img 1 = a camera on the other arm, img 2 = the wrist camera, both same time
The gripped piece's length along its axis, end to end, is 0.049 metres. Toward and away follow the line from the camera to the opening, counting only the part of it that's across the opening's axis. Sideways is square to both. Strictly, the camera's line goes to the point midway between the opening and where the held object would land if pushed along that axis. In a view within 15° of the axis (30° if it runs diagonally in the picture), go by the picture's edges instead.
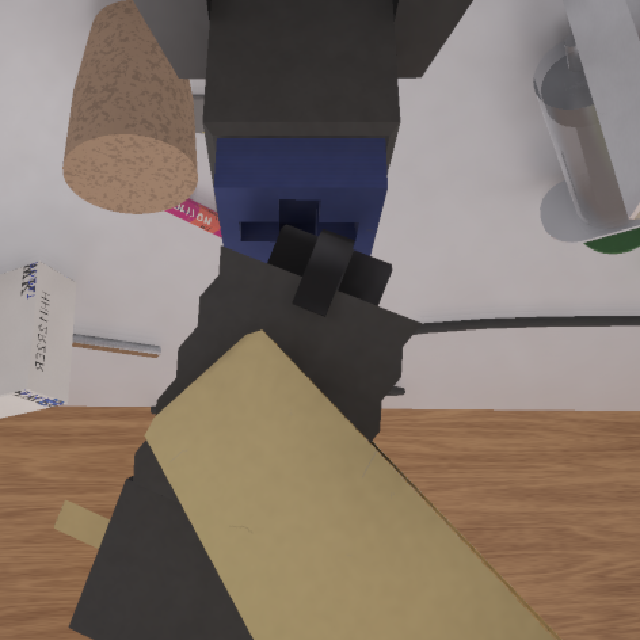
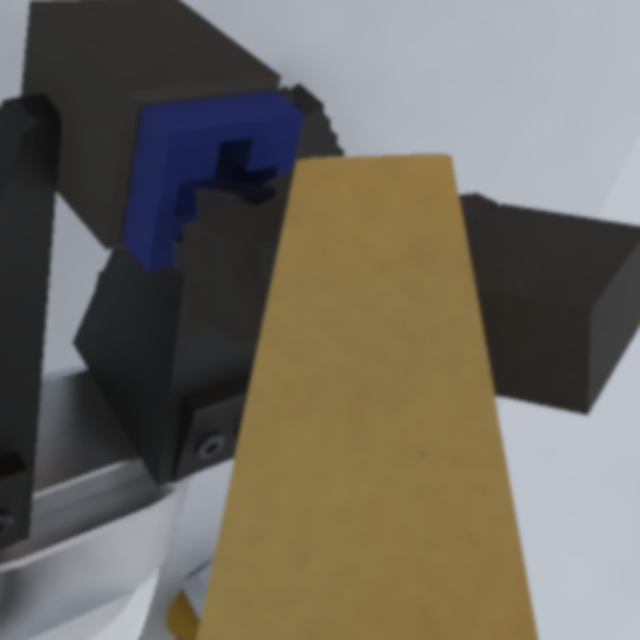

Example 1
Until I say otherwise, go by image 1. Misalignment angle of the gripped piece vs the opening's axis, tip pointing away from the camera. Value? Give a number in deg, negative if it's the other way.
-17
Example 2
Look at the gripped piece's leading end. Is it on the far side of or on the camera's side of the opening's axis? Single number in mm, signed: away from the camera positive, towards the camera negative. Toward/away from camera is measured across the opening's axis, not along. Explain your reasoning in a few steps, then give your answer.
Image 1: tip at (338, 247), opening at (298, 232)
Image 2: tip at (207, 236), opening at (227, 190)
Let g be the gap along the axis, d the offset away from image 1's camera, and s the offset to the right in image 1
s ≈ 4.6 mm
In image 1 it looks 1.7 mm out along the axis: 0.86 g + 0.5 d - 0.02 s = 1.7
In image 2 it looks 2.0 mm out along the axis: 0.72 g - 0.5 d - 0.48 s = 2.0
Solving: g = 3.8 mm, d = -2.9 mm
Answer: -2.9
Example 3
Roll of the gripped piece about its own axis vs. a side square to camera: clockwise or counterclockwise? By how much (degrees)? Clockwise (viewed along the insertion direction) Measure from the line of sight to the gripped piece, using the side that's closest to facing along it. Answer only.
4° counterclockwise
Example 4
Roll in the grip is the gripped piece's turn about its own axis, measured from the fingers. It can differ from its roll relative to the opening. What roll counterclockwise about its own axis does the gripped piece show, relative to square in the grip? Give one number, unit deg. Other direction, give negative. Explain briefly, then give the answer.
Across its tip, its midline runs from (287, 228) to (390, 267)
Square in the fingers, that would run from (291, 234) to (388, 261)
So it's rolled about 21° clockwise
Answer: -21
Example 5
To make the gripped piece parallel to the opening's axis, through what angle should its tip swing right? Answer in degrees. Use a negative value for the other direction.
-22
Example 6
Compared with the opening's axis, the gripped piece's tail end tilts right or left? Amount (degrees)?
22° left
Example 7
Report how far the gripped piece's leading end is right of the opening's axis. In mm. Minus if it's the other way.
4.6
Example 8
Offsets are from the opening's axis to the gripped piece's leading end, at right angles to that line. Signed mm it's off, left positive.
-4.6 mm
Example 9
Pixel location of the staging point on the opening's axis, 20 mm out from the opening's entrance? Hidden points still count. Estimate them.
(297, 391)
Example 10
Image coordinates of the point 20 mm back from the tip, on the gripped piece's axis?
(271, 411)
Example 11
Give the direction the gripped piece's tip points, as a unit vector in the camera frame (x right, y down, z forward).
[0.38, -0.92, 0.06]
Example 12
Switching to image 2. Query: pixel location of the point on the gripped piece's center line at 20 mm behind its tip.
(358, 264)
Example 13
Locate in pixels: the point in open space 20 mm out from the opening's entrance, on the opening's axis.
(324, 282)
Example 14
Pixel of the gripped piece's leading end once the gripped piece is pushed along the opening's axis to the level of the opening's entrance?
(191, 219)
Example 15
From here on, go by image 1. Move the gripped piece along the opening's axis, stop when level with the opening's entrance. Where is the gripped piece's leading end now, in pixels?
(337, 218)
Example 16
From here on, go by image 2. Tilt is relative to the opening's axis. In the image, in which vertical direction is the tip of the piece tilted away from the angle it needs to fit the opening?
Down
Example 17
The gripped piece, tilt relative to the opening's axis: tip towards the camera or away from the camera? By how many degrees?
3° towards
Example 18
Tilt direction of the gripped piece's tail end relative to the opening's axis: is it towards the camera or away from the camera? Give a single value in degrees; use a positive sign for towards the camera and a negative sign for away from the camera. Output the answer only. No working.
-3
